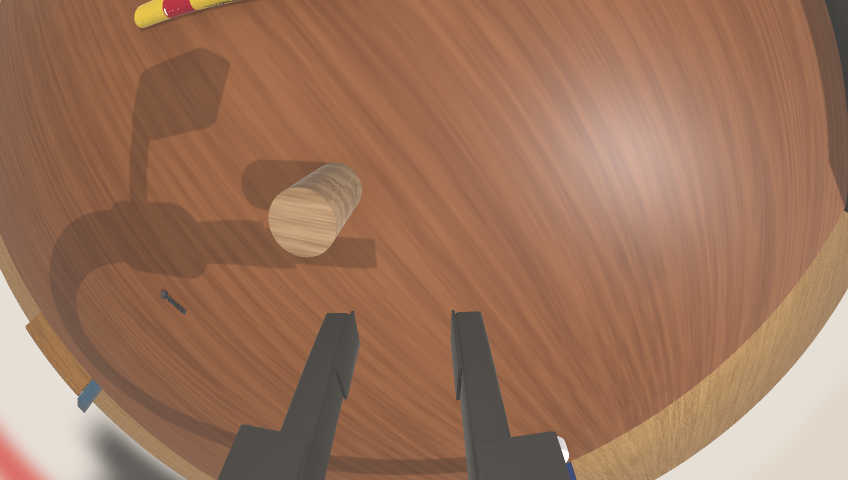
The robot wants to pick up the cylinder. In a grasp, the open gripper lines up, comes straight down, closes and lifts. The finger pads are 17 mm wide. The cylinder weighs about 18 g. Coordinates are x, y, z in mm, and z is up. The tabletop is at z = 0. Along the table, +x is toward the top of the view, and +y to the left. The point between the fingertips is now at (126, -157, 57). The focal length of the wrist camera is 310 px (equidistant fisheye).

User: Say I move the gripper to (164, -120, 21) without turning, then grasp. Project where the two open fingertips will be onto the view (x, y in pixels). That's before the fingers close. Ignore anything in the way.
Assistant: (287, 209) and (363, 205)

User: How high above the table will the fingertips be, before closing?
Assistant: 21 mm

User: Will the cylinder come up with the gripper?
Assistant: Yes.

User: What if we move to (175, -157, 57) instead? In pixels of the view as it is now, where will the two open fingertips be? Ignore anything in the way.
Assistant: (342, 211) and (456, 207)

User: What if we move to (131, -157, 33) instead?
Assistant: (365, 285) and (447, 284)

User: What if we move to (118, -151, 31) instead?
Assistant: (356, 305) and (433, 304)

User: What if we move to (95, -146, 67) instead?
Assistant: (340, 392) and (424, 395)

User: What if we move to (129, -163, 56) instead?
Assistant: (373, 322) and (467, 320)

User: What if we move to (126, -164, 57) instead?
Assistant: (374, 328) and (468, 326)
